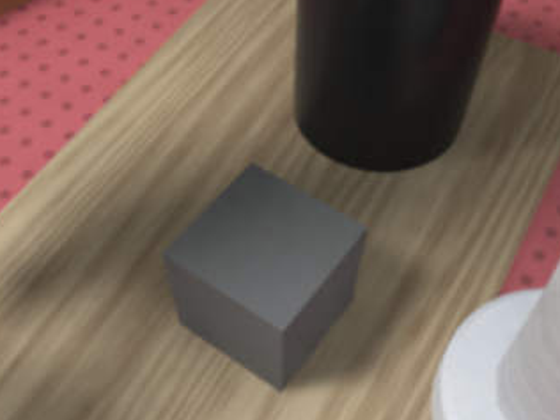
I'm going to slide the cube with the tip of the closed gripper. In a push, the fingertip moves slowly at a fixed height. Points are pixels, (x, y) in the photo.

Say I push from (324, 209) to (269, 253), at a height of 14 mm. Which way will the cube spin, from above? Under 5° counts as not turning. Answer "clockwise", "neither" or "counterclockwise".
counterclockwise
